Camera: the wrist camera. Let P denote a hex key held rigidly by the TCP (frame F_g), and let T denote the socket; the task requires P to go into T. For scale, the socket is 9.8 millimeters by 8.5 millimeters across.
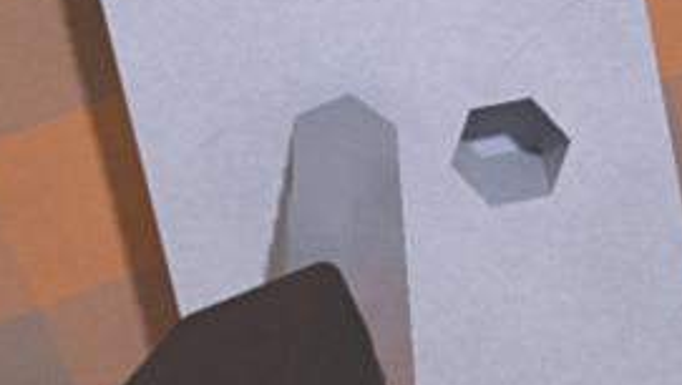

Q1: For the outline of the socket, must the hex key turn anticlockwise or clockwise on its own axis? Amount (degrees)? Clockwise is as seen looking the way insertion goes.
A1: Clockwise, 12°

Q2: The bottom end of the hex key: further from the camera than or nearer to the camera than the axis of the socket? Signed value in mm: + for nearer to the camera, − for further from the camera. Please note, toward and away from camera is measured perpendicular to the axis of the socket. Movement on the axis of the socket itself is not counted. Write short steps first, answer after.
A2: Tip at (343, 145), socket at (510, 152)
Gap along the axis ≈ 1.2 mm
Pushed straight in, it lands at (343, 139)
Its miss has a component of 30.6 px nearer to the camera
Scale that way ≈ 11.9 px/mm
Offset = 30.6 / 11.9 = 2.6 mm
Answer: 2.6

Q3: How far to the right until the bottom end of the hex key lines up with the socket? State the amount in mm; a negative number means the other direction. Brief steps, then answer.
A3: Tip at (343, 145), socket at (510, 152)
Gap along the axis ≈ 1.2 mm
Pushed straight in, it lands at (343, 139)
Its miss has a component of 164.8 px to the left
Scale that way ≈ 12.66 px/mm
Offset = 164.8 / 12.66 = 13.0 mm
Answer: 13.0

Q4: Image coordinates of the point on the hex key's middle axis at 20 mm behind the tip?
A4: (343, 250)

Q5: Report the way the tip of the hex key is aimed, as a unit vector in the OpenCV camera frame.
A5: [0.00, -0.23, 0.97]

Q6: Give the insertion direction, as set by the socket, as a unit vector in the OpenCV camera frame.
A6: [0.00, -0.23, 0.97]

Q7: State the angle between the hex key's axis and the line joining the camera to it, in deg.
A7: 21°

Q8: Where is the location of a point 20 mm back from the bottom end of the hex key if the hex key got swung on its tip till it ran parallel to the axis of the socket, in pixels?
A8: (343, 250)
